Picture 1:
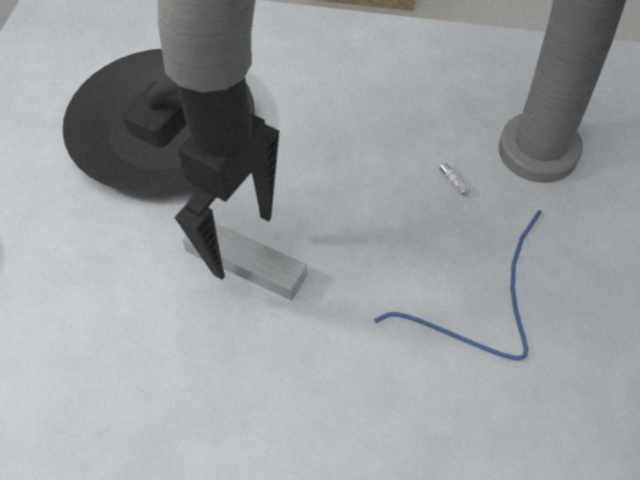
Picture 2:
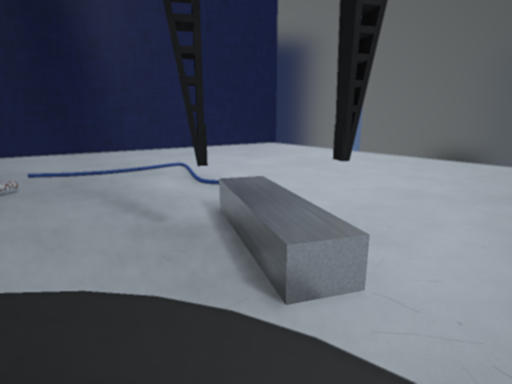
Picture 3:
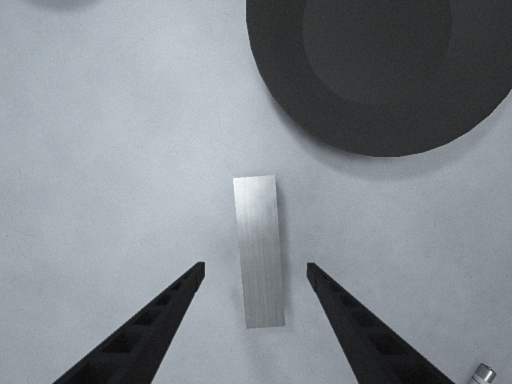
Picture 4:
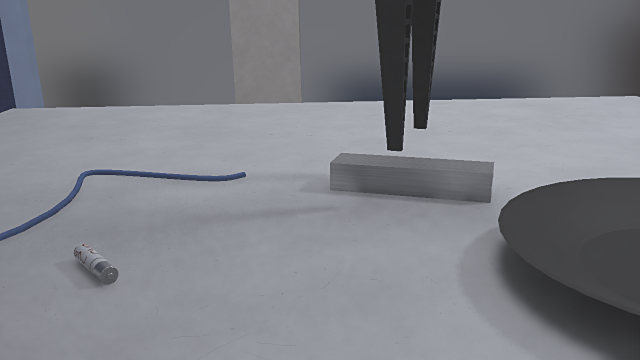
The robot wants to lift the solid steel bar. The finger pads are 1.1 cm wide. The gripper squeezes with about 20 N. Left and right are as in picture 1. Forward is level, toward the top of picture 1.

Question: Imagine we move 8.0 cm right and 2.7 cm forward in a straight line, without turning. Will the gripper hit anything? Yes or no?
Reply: No
